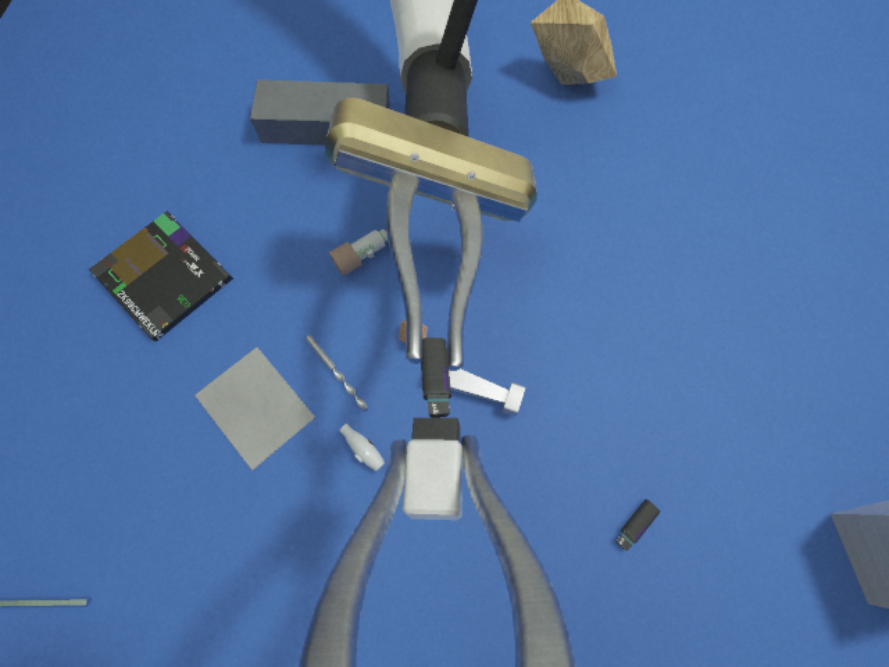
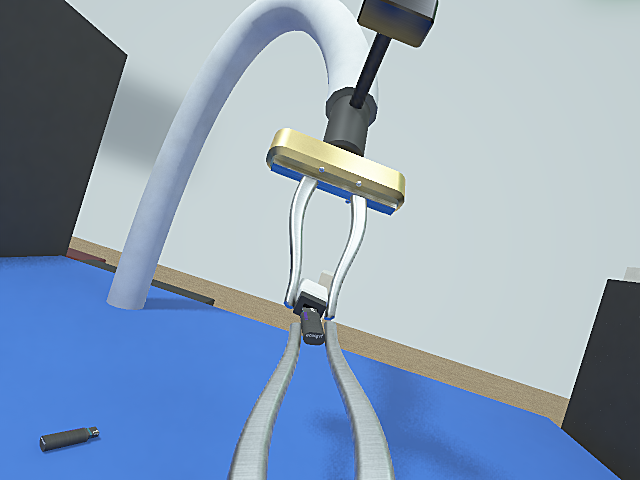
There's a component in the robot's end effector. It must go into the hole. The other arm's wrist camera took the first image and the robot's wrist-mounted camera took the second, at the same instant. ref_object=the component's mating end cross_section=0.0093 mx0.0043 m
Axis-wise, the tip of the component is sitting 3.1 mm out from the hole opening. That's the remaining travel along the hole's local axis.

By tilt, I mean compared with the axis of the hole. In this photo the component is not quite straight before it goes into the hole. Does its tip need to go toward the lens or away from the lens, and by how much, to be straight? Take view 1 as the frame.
Away from the lens, 2°

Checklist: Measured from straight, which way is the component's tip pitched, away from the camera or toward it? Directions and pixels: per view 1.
The tip is pitched 2° toward the camera.

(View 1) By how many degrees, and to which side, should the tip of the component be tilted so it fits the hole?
7° to the left

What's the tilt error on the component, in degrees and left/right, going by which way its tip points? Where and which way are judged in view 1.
7° right

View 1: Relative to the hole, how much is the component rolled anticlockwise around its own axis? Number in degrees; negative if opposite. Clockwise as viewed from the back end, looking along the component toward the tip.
16

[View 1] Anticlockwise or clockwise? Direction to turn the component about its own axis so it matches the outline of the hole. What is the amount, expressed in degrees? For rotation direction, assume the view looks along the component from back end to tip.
clockwise, 16°
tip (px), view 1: (438, 415)
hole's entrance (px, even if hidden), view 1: (437, 422)
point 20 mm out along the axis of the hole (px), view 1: (439, 378)
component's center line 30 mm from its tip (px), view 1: (433, 352)
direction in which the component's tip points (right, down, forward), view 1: [0.09, 0.87, -0.49]
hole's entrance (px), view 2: (309, 309)
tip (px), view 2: (308, 311)
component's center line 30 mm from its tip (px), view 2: (313, 334)
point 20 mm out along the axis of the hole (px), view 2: (308, 322)
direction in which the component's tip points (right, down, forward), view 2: [-0.12, -0.24, 0.96]
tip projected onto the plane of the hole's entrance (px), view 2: (309, 309)
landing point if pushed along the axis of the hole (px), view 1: (438, 422)
